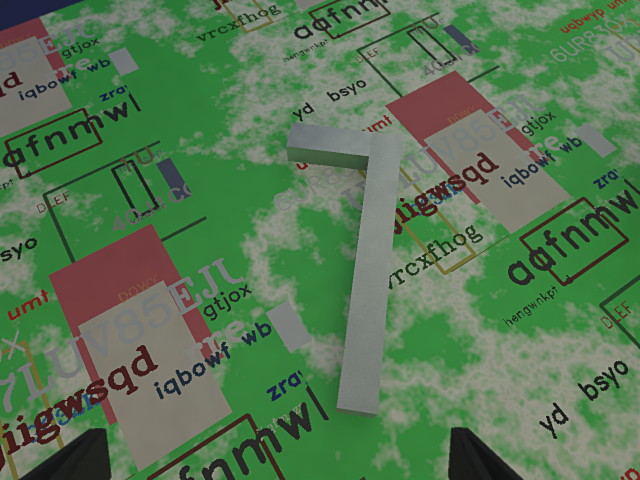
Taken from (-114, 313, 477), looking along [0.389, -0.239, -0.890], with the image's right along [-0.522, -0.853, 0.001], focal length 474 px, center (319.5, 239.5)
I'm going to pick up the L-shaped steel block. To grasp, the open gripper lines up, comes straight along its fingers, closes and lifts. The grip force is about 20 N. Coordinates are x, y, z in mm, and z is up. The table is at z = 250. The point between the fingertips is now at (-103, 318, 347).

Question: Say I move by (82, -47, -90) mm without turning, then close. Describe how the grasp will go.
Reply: A finger hits the L-shaped steel block on the way in.
